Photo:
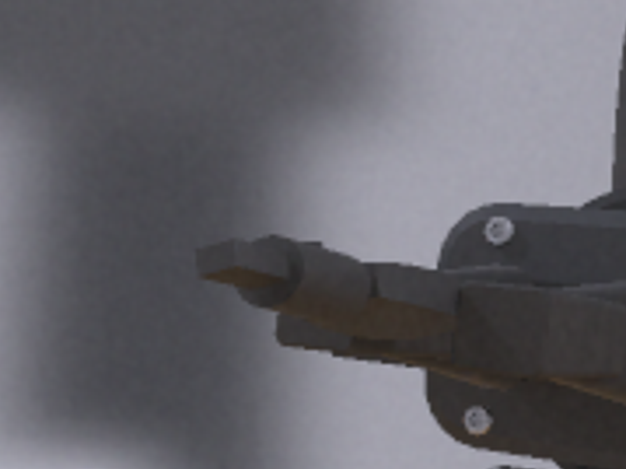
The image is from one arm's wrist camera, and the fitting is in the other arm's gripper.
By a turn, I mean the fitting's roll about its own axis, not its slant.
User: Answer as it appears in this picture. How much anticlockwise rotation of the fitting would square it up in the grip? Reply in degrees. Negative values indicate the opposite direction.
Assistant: -18
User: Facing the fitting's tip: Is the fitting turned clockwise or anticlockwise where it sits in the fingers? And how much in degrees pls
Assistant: Anticlockwise, 18°
